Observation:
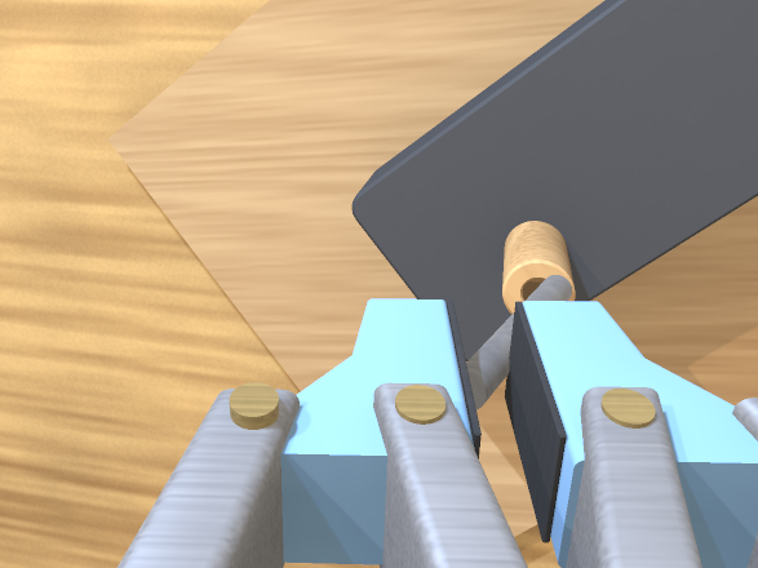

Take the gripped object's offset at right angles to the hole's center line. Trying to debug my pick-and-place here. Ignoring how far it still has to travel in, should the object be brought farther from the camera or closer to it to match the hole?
Farther

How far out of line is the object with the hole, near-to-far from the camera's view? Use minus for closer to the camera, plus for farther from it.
-1 mm

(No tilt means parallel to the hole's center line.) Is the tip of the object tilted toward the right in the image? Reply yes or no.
yes

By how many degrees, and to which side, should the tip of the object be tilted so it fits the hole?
17° to the left

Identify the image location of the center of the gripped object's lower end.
(557, 288)

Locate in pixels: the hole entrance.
(538, 294)

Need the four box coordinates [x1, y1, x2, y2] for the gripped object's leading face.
[542, 274, 572, 302]

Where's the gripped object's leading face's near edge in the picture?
(556, 274)

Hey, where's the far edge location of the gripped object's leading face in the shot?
(558, 303)

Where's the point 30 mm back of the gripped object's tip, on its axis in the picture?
(490, 365)

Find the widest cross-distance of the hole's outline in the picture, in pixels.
33 px

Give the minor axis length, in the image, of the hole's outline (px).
30 px

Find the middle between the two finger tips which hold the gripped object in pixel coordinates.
(479, 349)

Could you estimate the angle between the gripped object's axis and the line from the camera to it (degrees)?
23°

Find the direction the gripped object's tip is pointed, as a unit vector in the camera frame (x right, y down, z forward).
[0.52, -0.14, 0.84]

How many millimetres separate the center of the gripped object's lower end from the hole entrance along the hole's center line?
1 mm

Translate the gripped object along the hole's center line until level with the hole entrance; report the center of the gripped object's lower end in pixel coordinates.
(557, 287)
